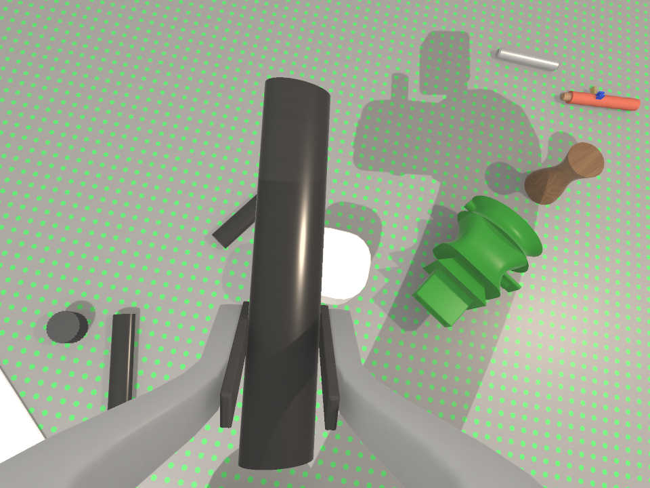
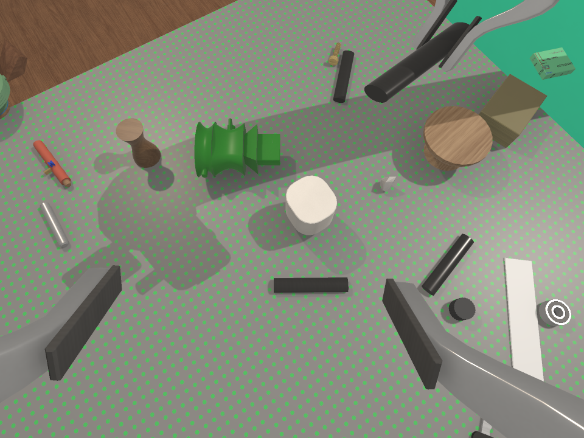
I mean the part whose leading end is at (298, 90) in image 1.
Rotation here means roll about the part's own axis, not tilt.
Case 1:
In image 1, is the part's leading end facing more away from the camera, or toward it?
Away
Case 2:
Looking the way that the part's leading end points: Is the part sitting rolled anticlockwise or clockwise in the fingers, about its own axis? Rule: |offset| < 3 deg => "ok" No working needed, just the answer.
Clockwise
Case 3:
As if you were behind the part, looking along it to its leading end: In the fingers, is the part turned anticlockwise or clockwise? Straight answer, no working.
Clockwise
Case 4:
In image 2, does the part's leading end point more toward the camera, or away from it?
Toward
